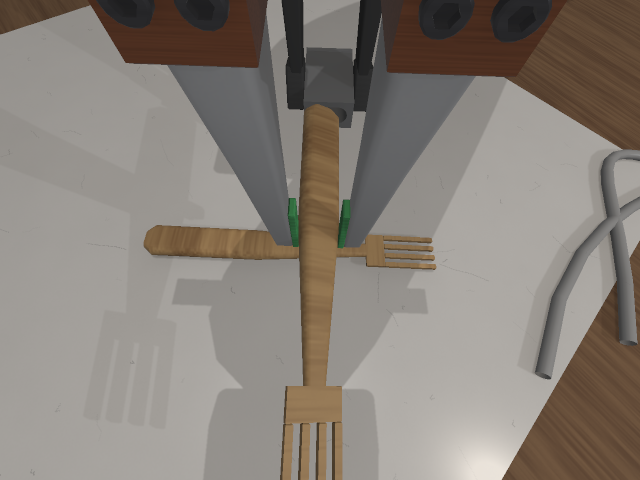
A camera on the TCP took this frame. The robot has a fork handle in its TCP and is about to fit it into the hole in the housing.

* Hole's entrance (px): [328, 115]
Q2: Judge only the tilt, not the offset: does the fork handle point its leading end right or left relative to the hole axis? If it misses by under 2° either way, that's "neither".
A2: neither
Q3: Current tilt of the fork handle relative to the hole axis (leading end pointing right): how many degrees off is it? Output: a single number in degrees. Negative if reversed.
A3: 0.3
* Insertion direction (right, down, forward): [0.01, -0.91, 0.42]
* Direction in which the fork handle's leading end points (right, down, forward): [0.02, -0.92, 0.39]
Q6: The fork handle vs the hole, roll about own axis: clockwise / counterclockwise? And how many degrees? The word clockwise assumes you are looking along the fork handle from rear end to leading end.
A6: Clockwise, 23.1°
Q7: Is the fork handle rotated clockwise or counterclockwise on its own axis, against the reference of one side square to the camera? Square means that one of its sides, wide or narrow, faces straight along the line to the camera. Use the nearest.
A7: Clockwise
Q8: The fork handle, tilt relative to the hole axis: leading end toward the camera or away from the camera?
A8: Toward
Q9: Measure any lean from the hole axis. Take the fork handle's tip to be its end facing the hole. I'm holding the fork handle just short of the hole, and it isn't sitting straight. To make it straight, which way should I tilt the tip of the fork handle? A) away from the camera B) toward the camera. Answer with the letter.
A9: A
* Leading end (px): [321, 110]
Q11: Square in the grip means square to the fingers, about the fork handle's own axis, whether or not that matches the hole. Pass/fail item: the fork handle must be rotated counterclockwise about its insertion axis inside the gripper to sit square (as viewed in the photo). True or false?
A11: True
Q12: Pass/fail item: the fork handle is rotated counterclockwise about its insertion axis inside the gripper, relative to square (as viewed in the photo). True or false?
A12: False
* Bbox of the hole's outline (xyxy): [310, 107, 346, 123]
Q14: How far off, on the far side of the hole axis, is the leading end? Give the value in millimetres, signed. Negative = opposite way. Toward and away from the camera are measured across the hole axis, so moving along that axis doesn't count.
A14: -7.6
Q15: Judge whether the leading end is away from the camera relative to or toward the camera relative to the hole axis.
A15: Toward
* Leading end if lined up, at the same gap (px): [328, 123]
